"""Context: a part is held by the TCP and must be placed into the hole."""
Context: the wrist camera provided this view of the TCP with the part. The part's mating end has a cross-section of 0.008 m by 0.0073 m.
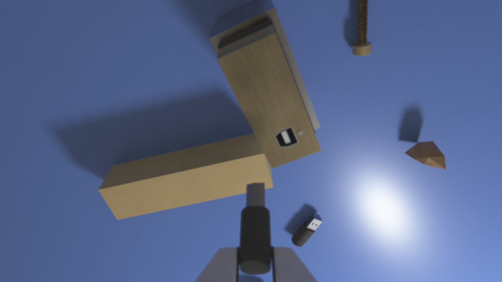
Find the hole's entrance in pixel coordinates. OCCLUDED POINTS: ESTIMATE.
(286,138)
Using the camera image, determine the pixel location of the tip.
(255,188)
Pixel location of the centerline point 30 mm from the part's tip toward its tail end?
(255,258)
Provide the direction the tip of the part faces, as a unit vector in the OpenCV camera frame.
[0.01, -0.69, 0.72]
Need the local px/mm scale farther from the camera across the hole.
1.9
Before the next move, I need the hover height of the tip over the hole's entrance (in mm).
20 mm
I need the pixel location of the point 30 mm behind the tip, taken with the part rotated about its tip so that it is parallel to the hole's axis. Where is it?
(259,246)
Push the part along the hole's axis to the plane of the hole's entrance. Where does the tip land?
(253,161)
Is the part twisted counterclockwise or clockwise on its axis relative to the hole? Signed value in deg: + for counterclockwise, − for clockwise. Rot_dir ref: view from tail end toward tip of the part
-23
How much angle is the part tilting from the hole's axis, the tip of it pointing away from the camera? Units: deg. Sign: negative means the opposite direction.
-13
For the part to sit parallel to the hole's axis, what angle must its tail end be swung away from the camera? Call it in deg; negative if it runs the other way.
-13
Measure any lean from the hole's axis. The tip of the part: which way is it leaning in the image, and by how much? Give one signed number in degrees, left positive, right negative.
-4°
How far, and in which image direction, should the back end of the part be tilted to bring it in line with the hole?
4° to the right
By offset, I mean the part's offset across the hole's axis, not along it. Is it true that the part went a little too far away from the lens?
Yes
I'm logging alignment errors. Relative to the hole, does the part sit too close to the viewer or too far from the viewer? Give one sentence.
It sits too far from the viewer.
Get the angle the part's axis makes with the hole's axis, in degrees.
13°
